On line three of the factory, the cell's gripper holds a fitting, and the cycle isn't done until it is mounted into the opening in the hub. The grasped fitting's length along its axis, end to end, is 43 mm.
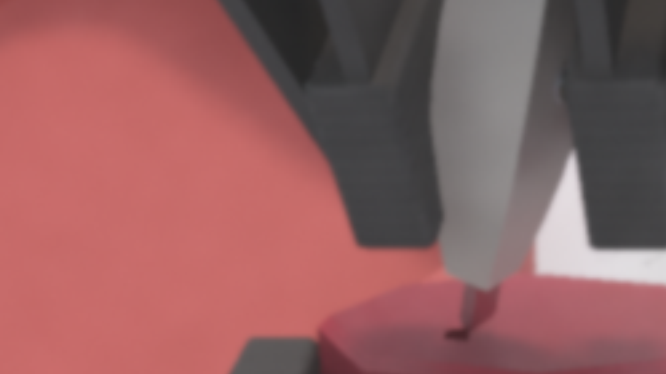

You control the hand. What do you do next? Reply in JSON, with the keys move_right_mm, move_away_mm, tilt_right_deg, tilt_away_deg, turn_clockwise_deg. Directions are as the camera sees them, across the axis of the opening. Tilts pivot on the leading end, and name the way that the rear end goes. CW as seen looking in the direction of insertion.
{"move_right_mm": -1.5, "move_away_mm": -0.1, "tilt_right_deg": -9, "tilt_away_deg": 15, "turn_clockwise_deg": -28}
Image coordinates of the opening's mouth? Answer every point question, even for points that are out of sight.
[457, 334]
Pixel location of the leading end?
[474, 321]
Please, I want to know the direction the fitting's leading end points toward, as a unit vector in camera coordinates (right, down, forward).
[-0.17, 0.83, 0.54]
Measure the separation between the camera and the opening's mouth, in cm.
11.5 cm
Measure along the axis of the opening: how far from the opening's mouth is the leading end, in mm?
1.0 mm
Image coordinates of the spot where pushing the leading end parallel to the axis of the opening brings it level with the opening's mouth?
[474, 333]
